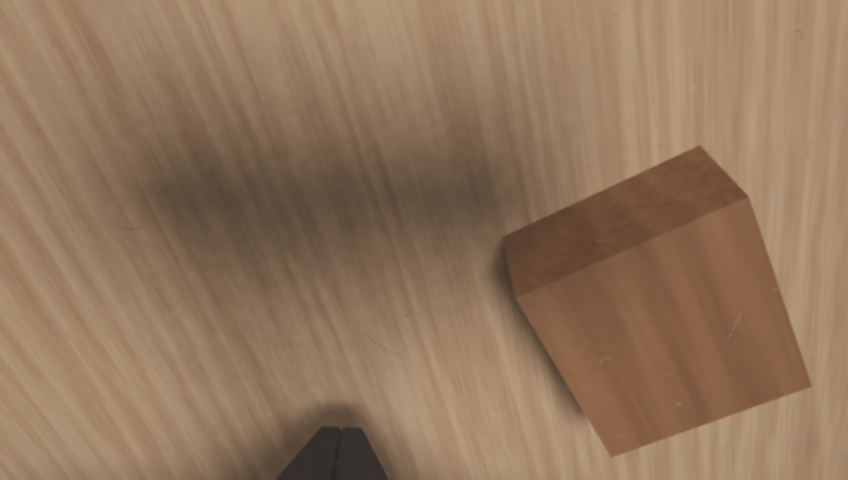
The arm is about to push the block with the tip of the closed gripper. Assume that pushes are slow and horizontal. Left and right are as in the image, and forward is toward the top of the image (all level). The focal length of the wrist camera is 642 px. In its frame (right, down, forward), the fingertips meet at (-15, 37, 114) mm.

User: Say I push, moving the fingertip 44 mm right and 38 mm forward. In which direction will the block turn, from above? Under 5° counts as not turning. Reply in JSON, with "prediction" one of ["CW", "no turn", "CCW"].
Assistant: {"prediction": "CW"}

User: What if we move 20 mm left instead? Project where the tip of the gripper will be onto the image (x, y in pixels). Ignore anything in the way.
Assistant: (228, 449)

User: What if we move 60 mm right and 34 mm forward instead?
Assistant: (724, 292)
